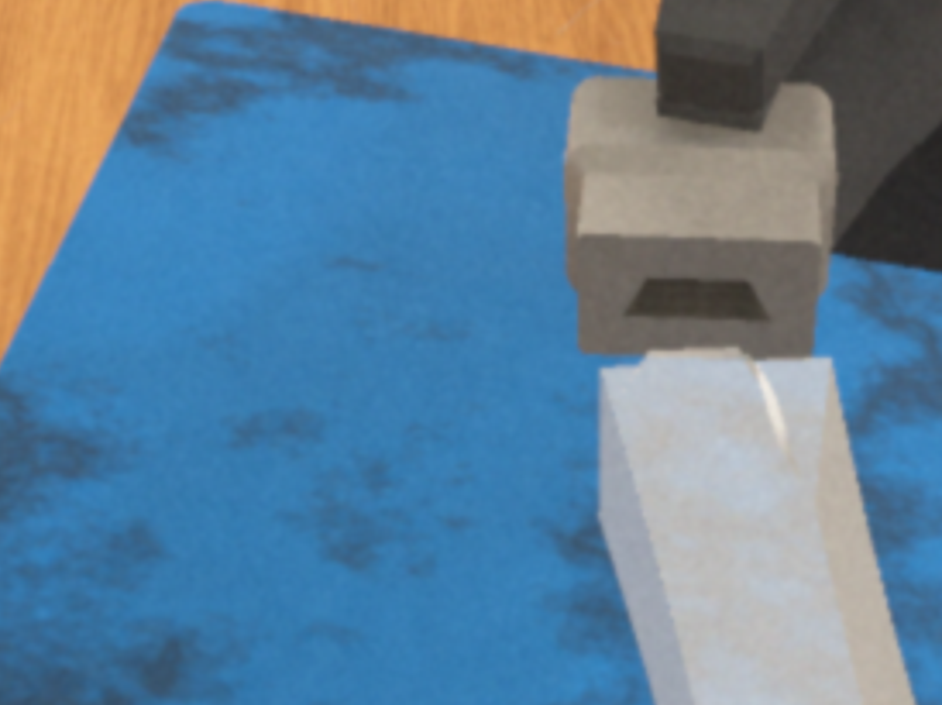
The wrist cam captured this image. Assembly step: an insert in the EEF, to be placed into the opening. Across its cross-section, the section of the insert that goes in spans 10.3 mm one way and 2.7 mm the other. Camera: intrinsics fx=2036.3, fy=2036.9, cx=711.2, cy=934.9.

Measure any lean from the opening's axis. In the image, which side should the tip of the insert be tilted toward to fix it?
Right

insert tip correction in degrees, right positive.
9

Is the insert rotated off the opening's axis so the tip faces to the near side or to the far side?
near side

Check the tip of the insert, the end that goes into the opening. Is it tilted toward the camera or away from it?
Toward the camera

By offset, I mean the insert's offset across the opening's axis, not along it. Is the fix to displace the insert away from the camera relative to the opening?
Yes

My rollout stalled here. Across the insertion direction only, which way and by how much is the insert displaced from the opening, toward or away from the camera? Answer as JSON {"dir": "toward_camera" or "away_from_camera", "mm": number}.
{"dir": "toward_camera", "mm": 8.4}

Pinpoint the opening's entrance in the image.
(697, 299)

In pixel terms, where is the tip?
(692, 363)

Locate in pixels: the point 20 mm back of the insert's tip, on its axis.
(743, 560)

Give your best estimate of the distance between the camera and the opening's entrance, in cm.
15.9 cm

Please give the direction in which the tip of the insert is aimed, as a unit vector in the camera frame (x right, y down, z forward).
[-0.16, -0.75, 0.65]

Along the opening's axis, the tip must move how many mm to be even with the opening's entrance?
22.6 mm

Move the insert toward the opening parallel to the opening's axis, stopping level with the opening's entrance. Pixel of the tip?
(695, 193)
